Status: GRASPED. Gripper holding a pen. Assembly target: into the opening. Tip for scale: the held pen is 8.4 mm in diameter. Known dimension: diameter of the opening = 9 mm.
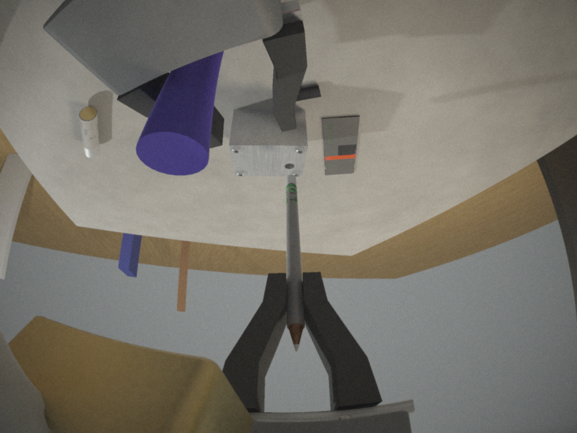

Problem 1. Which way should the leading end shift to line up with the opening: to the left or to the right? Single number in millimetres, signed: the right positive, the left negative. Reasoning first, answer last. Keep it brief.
Leading end at [291, 178], opening at [289, 166]
Gap along the axis ≈ 19.2 mm
Pushed straight in, it lands at [290, 158]
Its miss has a component of 1.1 px to the right
Scale that way ≈ 1.16 px/mm
Offset = 1.1 / 1.16 = 0.9 mm
=> -0.9
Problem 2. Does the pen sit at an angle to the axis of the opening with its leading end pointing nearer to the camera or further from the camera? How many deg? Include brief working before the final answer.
If it were straight, the pen would be seen about 60° from end-on
It's seen about 32° from end-on
Its tail end leans 60 - 32 = 28° nearer to the camera, so its leading end points further from the camera
=> 28 deg further
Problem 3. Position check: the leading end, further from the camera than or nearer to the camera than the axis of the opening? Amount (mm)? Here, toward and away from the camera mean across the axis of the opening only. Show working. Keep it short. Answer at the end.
Leading end at [291, 178], opening at [289, 166]
Gap along the axis ≈ 19.2 mm
Pushed straight in, it lands at [290, 158]
Its miss has a component of 7.4 px nearer to the camera
Scale that way ≈ 0.64 px/mm
Offset = 7.4 / 0.64 = 11.6 mm
=> 11.6 mm nearer
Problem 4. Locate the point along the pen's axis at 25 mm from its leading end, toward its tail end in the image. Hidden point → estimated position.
[291, 196]
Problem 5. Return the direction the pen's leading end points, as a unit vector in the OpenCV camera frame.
[-0.01, -0.64, 0.77]
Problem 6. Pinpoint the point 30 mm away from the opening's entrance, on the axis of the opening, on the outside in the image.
[290, 196]
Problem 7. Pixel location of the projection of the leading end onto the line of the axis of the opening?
[290, 185]
